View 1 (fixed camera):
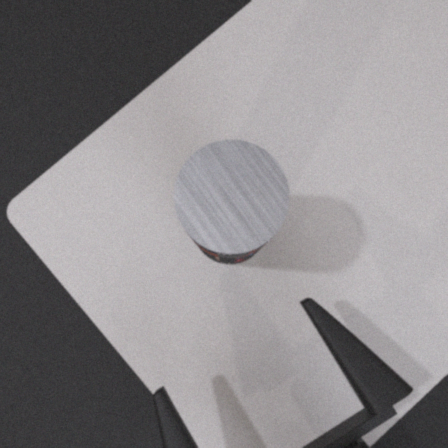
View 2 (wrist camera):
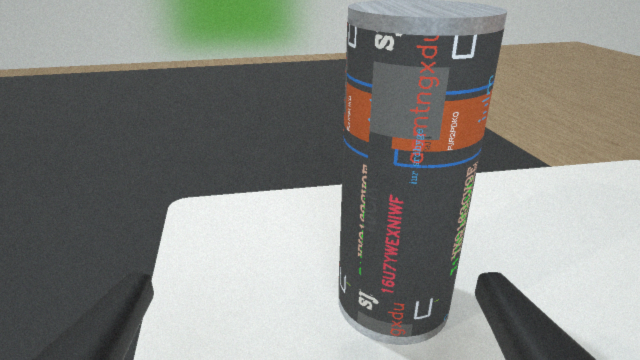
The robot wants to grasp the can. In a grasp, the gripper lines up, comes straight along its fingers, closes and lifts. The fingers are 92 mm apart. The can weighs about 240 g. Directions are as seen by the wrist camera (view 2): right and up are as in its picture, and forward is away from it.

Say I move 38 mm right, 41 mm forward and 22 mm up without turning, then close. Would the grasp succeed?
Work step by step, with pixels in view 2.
Open fingertips: (295, 199) and (537, 199)
Their height above the table: 68 mm
Way in: clear.
The fingers overlap it by 9 mm from their tips.
They meet a corner or a slope.
That's too steep for friction to hold.
Answer: No.
